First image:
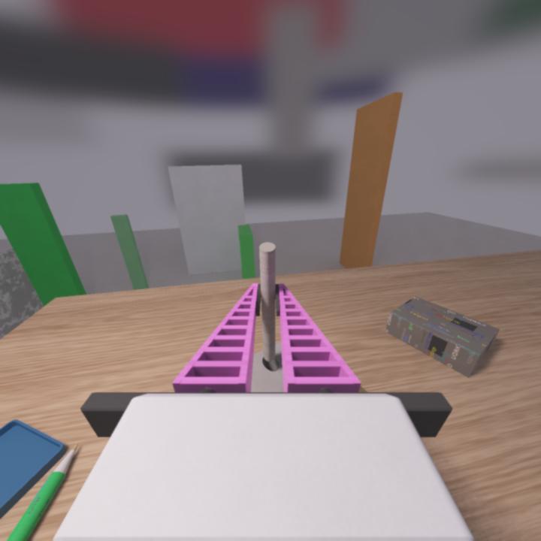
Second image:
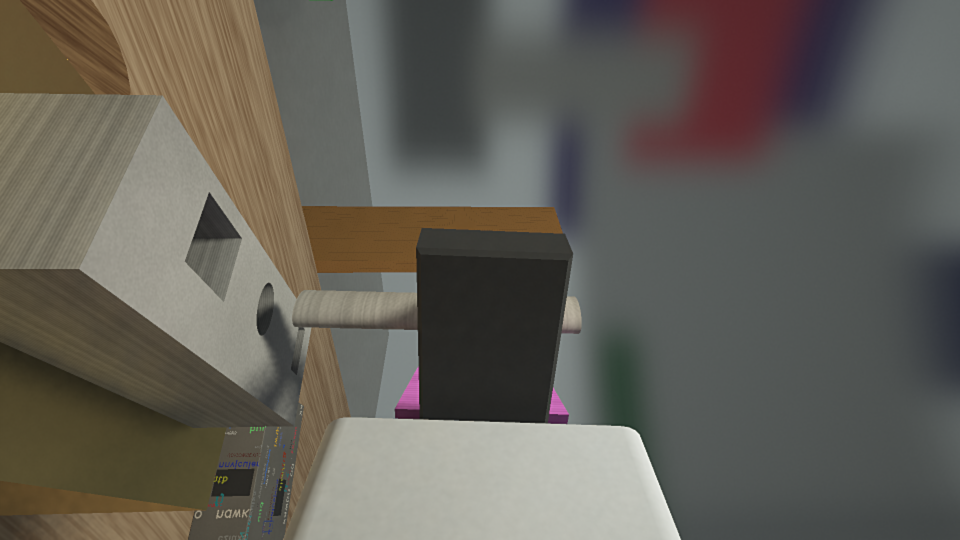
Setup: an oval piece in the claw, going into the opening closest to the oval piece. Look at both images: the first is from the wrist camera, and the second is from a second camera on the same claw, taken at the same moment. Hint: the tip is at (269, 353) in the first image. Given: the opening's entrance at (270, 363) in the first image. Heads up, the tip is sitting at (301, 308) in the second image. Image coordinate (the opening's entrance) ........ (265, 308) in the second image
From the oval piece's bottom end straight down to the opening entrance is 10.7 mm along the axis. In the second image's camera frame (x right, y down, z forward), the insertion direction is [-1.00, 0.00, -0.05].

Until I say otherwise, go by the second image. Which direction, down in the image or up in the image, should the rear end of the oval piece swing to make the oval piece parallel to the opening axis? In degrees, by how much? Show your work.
Tip at (301, 308)
50 mm back along its center line: (469, 312)
If it were straight, that would be at (470, 307)
The difference has a component of 5.1 px down in the image
At about 3.35 px/mm, that's 5.1 / 3.35 = 1.5 mm
Its rear end leans asin(1.5 / 50) = 2° that way, so its tip points up in the image
So: up, 2°

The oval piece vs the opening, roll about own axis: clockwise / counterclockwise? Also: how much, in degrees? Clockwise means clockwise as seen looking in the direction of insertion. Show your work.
Across its tip, its midline runs from (299, 295) to (303, 320)
Matched to the opening, that would run from (296, 301) to (305, 314)
So it's rolled about 32° clockwise
So: clockwise, 32°

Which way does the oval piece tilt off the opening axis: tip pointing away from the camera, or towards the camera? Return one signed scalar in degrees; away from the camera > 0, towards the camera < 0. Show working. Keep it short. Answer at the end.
If it were straight, the oval piece would be seen about 72° from end-on
It's seen about 70° from end-on
Its rear end leans 72 - 70 = 2° towards the camera, so its tip points away from the camera
So: 2

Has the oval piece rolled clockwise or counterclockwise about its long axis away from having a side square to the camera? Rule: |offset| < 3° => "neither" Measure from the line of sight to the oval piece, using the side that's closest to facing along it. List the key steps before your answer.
Across its tip, its midline runs from (299, 295) to (303, 320)
Square to the camera, that would run from (302, 293) to (300, 323)
So it's rolled about 33° counterclockwise
So: counterclockwise

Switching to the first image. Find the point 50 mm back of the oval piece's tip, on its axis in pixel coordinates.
(268, 294)

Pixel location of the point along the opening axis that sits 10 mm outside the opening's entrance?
(270, 353)

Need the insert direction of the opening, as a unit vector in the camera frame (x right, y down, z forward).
[0.03, 0.91, 0.42]

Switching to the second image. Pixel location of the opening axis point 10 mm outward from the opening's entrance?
(299, 308)

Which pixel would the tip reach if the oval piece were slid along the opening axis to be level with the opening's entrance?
(264, 308)

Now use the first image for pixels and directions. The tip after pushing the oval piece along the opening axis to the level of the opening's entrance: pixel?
(269, 364)
